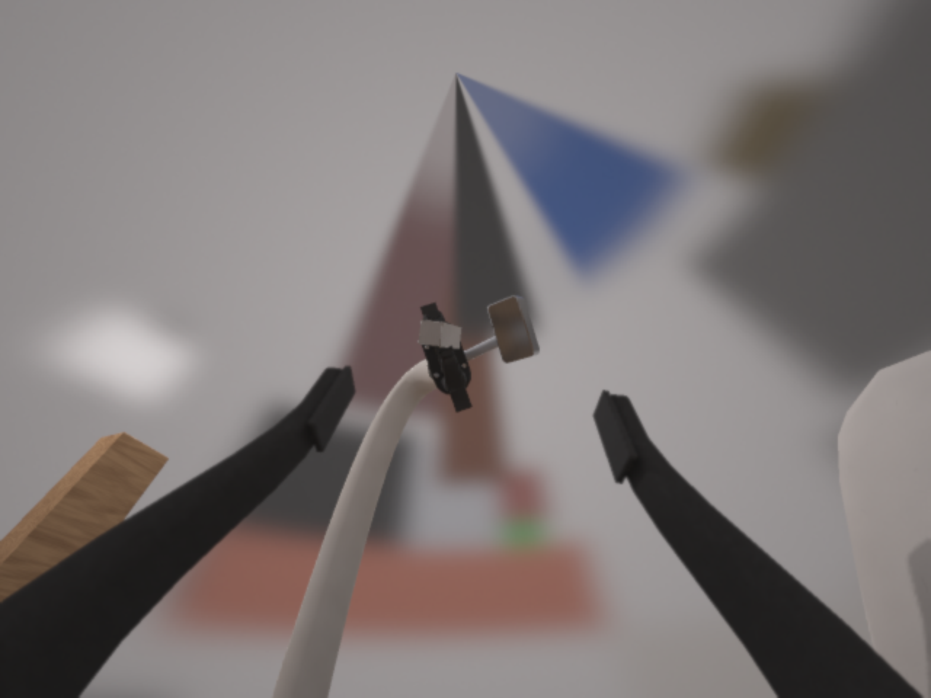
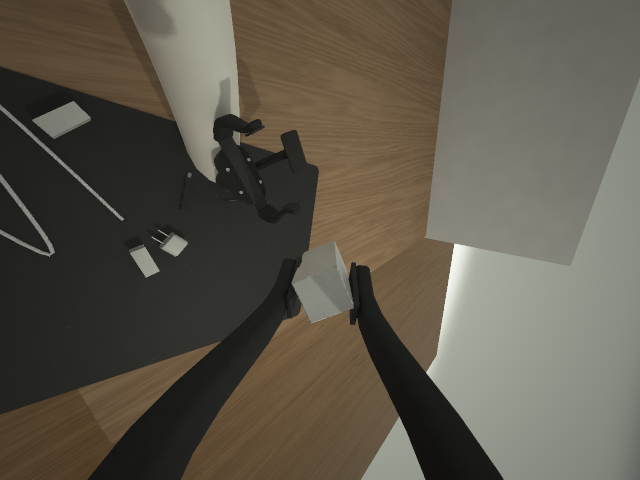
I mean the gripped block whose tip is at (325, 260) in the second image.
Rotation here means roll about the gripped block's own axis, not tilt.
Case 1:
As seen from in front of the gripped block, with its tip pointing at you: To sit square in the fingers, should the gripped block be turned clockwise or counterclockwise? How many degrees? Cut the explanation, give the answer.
Counterclockwise, 28°

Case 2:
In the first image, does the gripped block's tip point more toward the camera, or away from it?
Toward

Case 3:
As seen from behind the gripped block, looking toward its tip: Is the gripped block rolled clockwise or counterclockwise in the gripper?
Counterclockwise

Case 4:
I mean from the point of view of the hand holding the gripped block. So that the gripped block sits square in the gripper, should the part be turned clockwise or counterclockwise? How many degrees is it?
Clockwise, 28°
